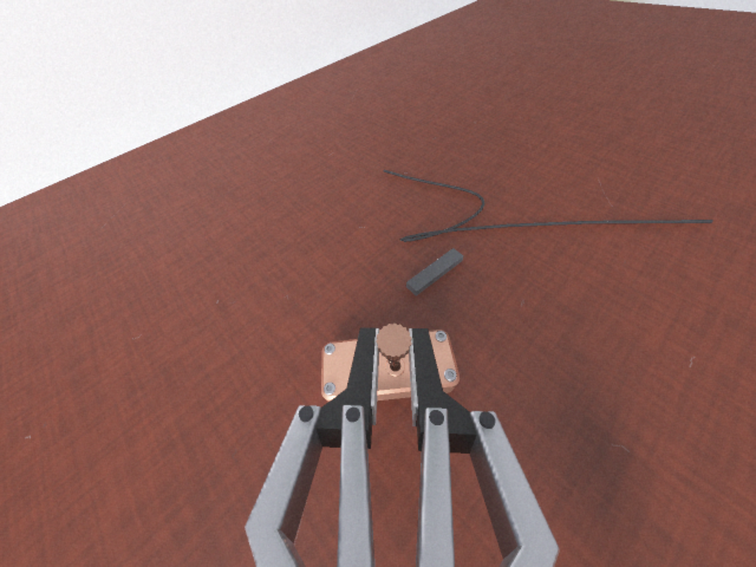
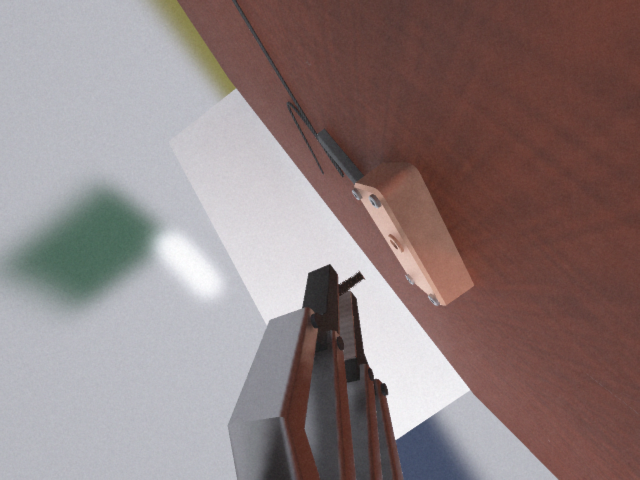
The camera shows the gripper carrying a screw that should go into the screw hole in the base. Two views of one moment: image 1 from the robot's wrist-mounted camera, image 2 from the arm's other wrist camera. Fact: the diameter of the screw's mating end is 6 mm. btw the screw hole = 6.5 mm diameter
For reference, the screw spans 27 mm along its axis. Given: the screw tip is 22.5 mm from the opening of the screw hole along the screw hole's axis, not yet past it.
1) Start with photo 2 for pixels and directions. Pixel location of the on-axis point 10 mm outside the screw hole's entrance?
(378, 256)
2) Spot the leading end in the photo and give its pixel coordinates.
(362, 274)
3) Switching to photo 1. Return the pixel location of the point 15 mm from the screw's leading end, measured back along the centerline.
(393, 350)
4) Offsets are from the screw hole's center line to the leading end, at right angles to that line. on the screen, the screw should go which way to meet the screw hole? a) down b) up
b
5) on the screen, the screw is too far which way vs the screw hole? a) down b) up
a
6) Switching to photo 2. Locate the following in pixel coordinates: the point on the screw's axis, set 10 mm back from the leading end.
(346, 285)
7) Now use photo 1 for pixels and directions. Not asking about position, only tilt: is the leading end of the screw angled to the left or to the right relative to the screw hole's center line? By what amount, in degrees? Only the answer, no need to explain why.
1 degree left
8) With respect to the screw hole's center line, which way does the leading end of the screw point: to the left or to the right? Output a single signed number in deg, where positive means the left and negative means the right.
1
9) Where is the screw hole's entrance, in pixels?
(395, 365)
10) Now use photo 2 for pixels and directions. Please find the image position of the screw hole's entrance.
(394, 244)
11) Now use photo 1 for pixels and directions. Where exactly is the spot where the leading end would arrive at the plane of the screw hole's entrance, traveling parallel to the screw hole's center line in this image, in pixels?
(394, 373)
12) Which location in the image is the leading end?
(394, 361)
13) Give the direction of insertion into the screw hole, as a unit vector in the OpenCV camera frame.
[0.08, 0.56, 0.82]
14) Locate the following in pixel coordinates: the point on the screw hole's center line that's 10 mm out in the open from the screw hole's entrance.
(394, 360)
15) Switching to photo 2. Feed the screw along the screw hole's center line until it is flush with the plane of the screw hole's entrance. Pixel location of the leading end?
(398, 248)
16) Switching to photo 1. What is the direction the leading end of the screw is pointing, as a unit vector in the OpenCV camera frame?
[0.07, 0.58, 0.81]
